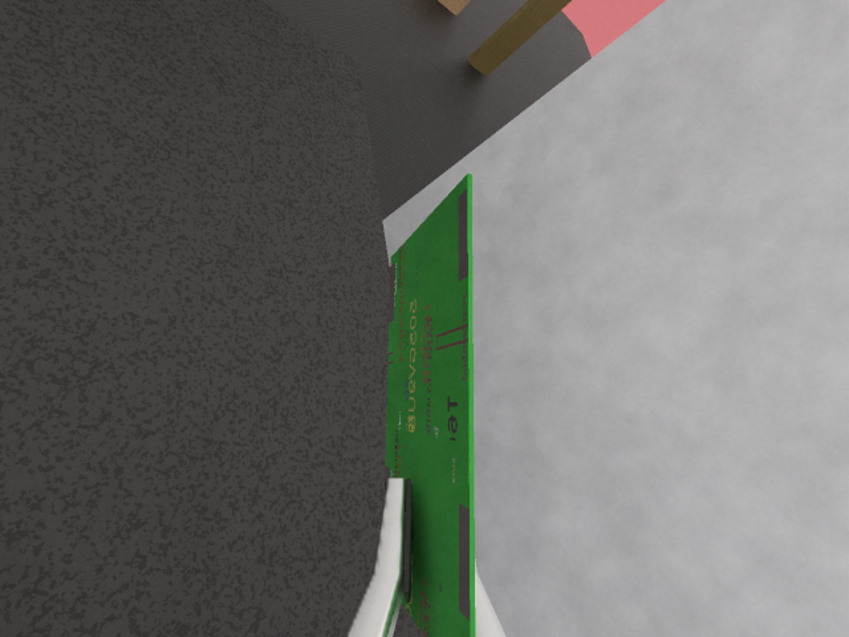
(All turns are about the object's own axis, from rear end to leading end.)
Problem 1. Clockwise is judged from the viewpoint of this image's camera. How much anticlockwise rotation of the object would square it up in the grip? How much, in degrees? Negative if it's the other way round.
19
